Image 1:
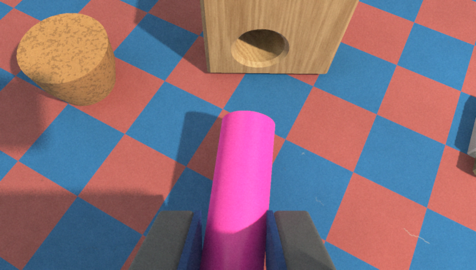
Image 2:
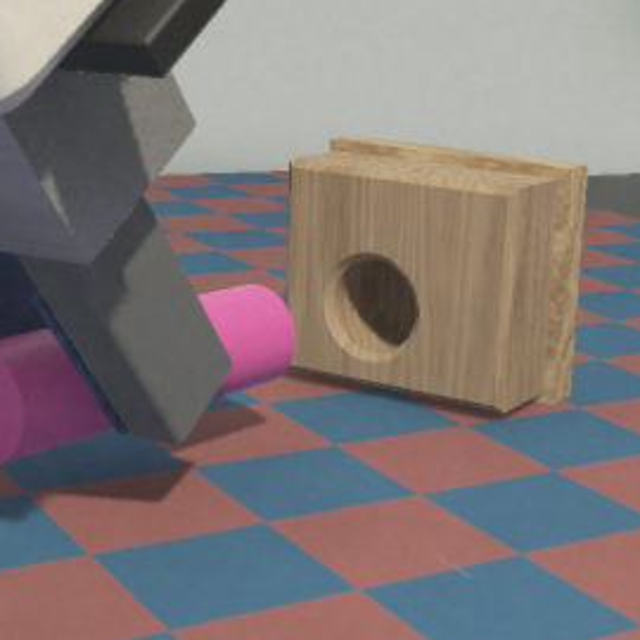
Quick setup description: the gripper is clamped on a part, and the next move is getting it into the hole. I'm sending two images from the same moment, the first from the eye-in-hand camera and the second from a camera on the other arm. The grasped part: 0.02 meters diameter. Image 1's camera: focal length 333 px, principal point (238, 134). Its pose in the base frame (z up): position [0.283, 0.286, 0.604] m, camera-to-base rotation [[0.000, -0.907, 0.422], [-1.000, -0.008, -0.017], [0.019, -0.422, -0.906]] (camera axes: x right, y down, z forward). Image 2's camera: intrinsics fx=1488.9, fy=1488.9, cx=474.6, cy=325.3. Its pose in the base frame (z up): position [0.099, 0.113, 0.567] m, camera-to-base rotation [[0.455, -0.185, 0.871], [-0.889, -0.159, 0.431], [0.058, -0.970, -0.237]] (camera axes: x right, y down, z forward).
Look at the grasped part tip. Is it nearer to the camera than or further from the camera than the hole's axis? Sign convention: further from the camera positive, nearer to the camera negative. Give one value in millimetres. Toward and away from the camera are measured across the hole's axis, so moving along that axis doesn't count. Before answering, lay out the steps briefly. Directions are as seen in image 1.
Image 1: leading end at (248, 123), hole at (259, 49)
Image 2: leading end at (257, 333), hole at (370, 307)
Let g be the gap along the axis, d the offset away from image 1's camera, and s the offset to the right in image 1
s ≈ -5.3 mm
In image 1 it looks 26.7 mm out along the axis: 0.78 g + 0.63 d + 0.01 s = 26.7
In image 2 it looks -2.4 mm across the axis (down is positive): 0.94 d + 0.35 s = -2.4
Solving: g = 34.8 mm, d = -0.6 mm
Answer: -0.6

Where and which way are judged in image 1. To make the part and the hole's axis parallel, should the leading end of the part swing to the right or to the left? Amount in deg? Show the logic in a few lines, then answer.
Leading end at (248, 123)
50 mm back along its center line: (232, 265)
If it were straight, that would be at (250, 266)
The difference has a component of 18.2 px to the left
At about 3.19 px/mm, that's 18.2 / 3.19 = 5.7 mm
Its back end leans asin(5.7 / 50) = 7° that way, so its leading end points to the right
Answer: left, 7°

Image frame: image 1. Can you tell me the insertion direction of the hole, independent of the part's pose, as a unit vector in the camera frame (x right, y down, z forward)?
[0.00, -0.91, 0.42]

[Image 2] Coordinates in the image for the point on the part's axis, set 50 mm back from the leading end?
(63, 384)

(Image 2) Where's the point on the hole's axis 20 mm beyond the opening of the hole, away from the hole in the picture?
(320, 324)

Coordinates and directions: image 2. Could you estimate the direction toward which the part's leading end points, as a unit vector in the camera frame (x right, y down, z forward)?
[0.55, -0.17, 0.81]

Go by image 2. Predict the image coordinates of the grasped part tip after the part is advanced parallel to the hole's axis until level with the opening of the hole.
(349, 303)

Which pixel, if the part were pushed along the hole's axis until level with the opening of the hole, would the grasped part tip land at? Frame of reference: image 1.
(247, 49)
